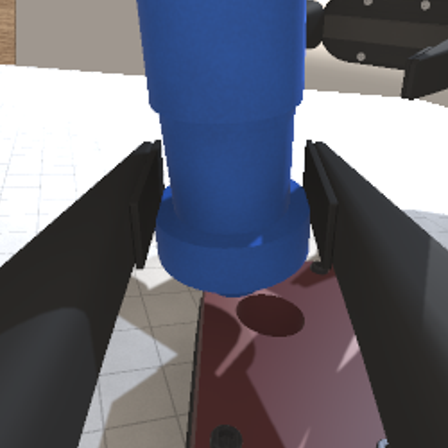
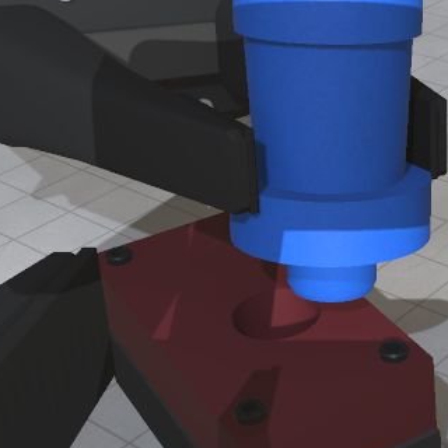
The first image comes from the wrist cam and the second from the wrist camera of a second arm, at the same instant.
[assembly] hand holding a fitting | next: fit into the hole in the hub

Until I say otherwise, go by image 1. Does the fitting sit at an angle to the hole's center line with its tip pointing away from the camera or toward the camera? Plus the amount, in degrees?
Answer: 10° away

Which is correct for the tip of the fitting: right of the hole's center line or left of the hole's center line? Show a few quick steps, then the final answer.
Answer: Tip at x=235, y=277, hole at x=270, y=314
Gap along the axis ≈ 5.9 mm
Pushed straight in, it lands at x=232, y=296
Its miss has a component of 40.4 px left
Scale that way ≈ 3.72 px/mm
Offset = 40.4 / 3.72 = 10.9 mm
=> Left

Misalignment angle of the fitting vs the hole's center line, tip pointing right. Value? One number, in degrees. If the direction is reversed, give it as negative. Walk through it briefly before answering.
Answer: Tip at x=235, y=277
50 mm back along its center line: x=226, y=101
If it were straight, that would be at x=262, y=95
The difference has a component of 31.2 px left
At about 4.25 px/mm, that's 31.2 / 4.25 = 7.3 mm
Its tail end leans asin(7.3 / 50) = 8° that way, so its tip points right
=> +8

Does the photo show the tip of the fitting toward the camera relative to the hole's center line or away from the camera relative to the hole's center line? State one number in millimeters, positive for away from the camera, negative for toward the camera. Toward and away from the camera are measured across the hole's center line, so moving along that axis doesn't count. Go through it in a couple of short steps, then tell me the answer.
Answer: Image 1: tip at x=235, y=277, hole at x=270, y=314
Image 2: tip at x=332, y=287, hole at x=276, y=313
Let g be the gap along the axis, d the offset away from image 1's camera, and s the offset to the right in image 1
s ≈ -10.9 mm
In image 1 it looks 7.4 mm out along the axis: 0.83 g + 0.56 d + 0.03 s = 7.4
In image 2 it looks 3.6 mm out along the axis: 0.83 g - 0.54 d - 0.13 s = 3.6
Solving: g = 5.9 mm, d = 5.0 mm
=> +5.0
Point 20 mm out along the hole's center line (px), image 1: x=282, y=246
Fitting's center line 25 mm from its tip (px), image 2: x=330, y=167
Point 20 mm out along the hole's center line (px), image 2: x=264, y=229
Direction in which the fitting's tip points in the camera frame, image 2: [-0.04, 0.93, 0.36]
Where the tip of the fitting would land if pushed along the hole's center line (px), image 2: x=334, y=311
